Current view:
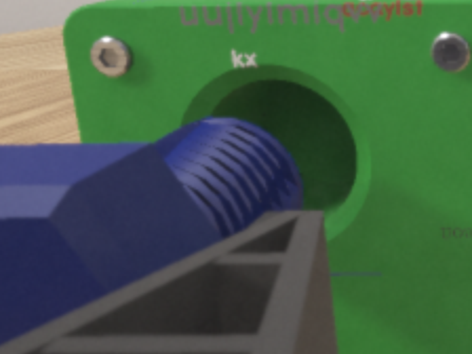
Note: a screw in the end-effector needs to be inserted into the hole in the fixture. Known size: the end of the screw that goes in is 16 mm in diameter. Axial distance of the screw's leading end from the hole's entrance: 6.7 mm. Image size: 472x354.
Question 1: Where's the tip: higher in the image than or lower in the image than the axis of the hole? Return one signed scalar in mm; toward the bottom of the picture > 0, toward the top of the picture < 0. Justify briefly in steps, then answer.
Tip at x=231, y=188, hole at x=274, y=160
Gap along the axis ≈ 6.7 mm
Pushed straight in, it lands at x=254, y=171
Its miss has a component of 11.6 px toward the bottom of the picture
Scale that way ≈ 8.79 px/mm
Offset = 11.6 / 8.79 = 1.3 mm
Final answer: 1.3

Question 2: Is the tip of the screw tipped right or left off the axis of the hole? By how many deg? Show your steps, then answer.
Tip at x=231, y=188
30 mm back along its center line: x=91, y=294
If it were straight, that would be at x=89, y=294
The difference has a component of 2.0 px right
At about 12.71 px/mm, that's 2.0 / 12.71 = 0.2 mm
Its back end leans asin(0.2 / 30) = 0° that way
Final answer: 0°

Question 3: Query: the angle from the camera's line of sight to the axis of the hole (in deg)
24°

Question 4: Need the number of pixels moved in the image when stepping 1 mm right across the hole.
9.0
